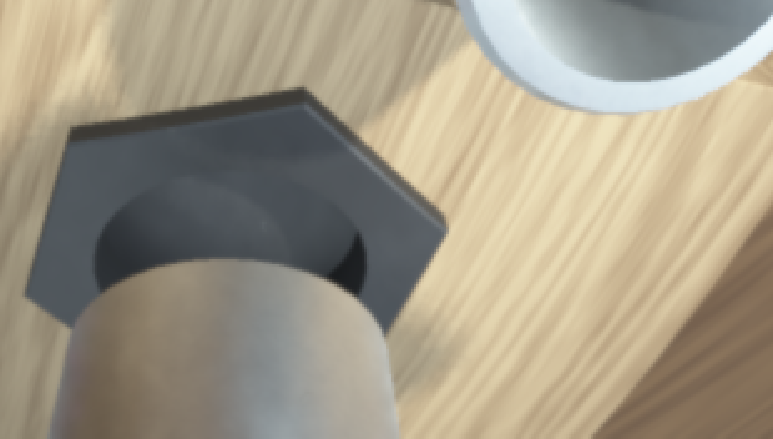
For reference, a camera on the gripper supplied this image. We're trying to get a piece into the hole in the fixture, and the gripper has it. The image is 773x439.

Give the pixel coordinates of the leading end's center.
[226, 372]
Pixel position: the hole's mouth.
[230, 274]
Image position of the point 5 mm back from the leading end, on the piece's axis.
[225, 406]
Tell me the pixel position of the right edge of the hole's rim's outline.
[366, 272]
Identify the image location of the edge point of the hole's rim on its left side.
[93, 270]
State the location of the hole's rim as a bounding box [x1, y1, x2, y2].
[94, 171, 367, 358]
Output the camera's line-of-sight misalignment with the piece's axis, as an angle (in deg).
49
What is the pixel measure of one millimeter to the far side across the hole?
5.4
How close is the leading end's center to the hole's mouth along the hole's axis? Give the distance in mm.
20 mm
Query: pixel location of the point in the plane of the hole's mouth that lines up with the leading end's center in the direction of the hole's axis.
[228, 246]
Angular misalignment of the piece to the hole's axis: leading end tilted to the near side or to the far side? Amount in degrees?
2 degrees to the far side
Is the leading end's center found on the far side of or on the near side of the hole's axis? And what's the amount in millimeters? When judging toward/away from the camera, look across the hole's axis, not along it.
5 mm to the near side
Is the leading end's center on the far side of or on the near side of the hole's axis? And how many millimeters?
5 mm to the near side
